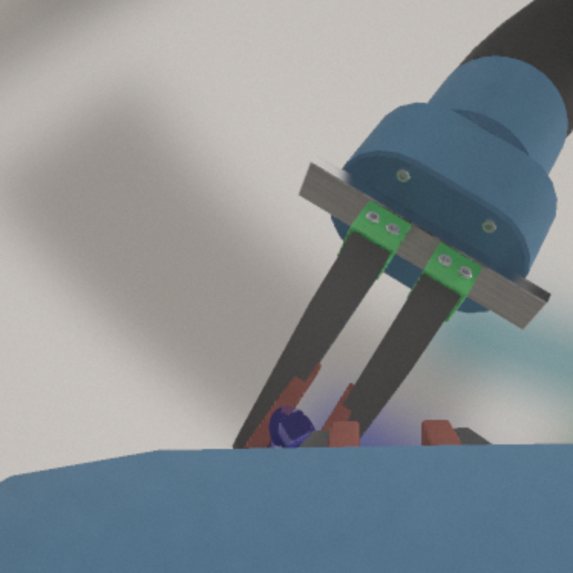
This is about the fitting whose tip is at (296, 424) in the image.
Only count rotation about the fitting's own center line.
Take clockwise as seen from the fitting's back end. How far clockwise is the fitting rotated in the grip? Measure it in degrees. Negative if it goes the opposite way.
-27.7
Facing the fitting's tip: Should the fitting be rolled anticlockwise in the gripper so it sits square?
Yes
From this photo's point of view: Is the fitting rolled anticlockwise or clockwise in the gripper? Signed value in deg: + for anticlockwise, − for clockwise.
-27.7
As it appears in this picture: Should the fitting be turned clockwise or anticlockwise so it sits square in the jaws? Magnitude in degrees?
27.7 degrees anticlockwise
